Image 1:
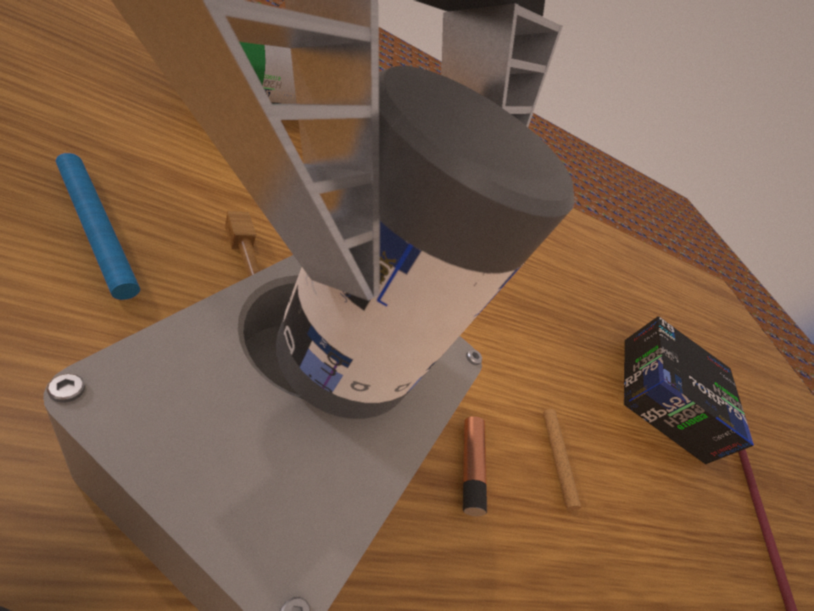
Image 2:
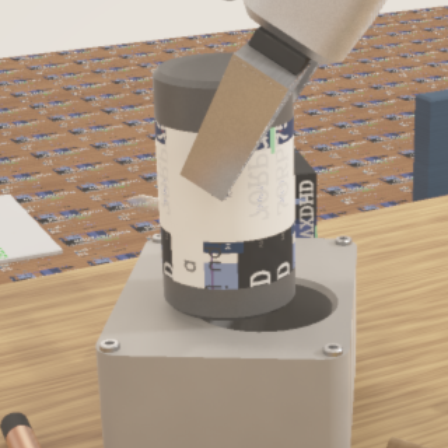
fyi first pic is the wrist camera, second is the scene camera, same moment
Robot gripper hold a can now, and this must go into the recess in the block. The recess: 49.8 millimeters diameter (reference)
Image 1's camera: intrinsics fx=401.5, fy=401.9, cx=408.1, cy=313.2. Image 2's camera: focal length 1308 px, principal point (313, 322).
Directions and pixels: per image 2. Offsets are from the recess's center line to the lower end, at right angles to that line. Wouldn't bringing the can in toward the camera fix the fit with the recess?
Yes

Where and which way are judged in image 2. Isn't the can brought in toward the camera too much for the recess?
No

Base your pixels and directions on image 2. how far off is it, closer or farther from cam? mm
farther, 3 mm

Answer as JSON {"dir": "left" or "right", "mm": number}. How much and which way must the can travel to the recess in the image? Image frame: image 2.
{"dir": "right", "mm": 13}
